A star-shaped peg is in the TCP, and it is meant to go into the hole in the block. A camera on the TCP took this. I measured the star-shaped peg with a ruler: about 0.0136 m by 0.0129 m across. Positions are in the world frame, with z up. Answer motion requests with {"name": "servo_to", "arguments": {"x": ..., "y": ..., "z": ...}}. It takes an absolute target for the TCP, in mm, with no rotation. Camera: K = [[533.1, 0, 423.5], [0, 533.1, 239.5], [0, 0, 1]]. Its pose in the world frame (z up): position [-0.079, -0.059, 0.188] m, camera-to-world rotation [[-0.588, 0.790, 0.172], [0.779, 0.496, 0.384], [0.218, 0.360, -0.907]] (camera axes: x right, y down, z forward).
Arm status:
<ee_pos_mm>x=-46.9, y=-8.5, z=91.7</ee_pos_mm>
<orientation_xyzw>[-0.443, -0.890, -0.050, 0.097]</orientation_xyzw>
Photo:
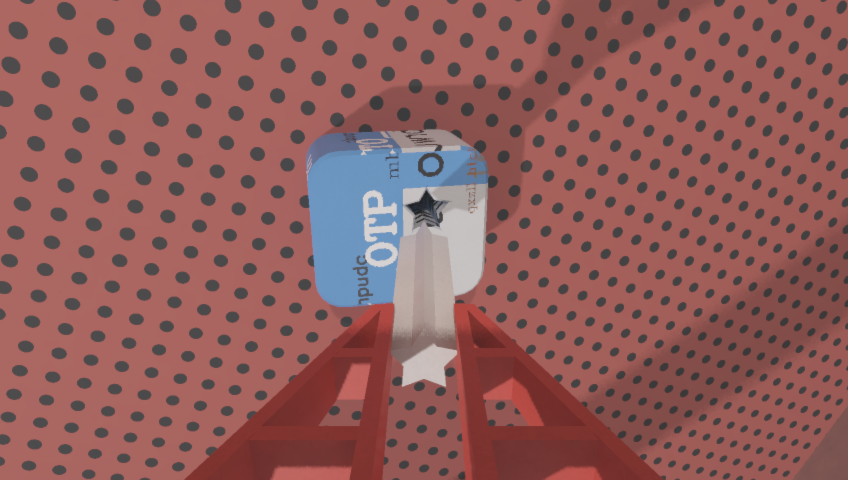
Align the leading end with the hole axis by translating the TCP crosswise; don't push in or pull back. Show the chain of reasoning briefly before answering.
Now at x=-46.9, y=-8.5, z=91.7
Move by x=-6.3, y=1.3, z=0.0
x: -46.9 - 6.3 = -53.2
y: -8.5 + 1.3 = -7.2
z: 91.7 + 0.0 = 91.7
So: {"name": "servo_to", "arguments": {"x": -53.2, "y": -7.2, "z": 91.7}}
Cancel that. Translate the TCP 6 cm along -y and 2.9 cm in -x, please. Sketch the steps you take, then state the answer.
Now at x=-46.9, y=-8.5, z=91.7
Move by x=-29.0, y=-60.0, z=0.0
x: -46.9 - 29.0 = -75.9
y: -8.5 - 60.0 = -68.5
z: 91.7 + 0.0 = 91.7
So: {"name": "servo_to", "arguments": {"x": -75.9, "y": -68.5, "z": 91.7}}
